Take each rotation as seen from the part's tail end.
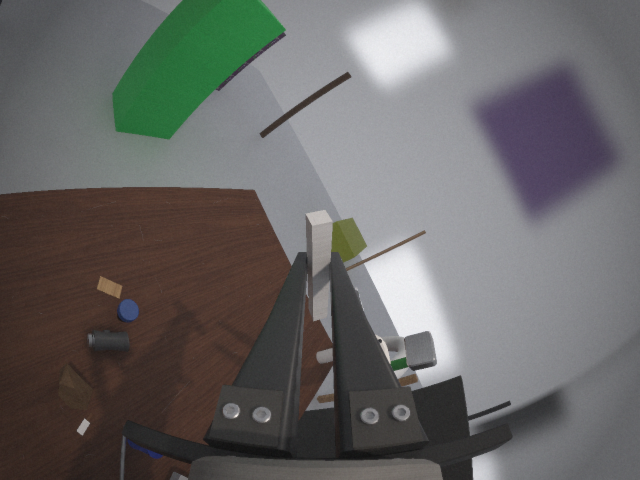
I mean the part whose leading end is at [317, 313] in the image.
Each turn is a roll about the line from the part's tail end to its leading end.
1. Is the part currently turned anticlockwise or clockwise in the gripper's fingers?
Anticlockwise

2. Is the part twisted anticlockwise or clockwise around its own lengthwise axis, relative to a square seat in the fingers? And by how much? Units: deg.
20° anticlockwise
